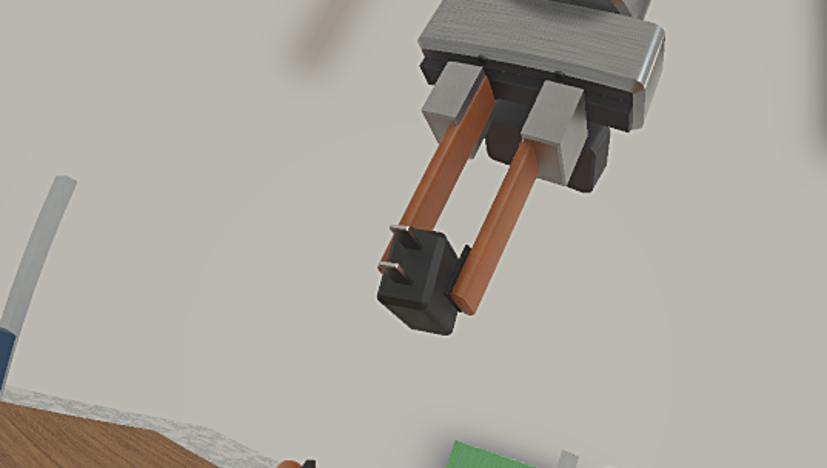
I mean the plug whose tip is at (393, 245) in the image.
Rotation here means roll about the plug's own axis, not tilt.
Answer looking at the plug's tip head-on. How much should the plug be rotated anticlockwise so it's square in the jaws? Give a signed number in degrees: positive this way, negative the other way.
-11
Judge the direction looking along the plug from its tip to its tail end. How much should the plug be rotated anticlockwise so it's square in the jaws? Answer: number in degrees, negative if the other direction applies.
-11
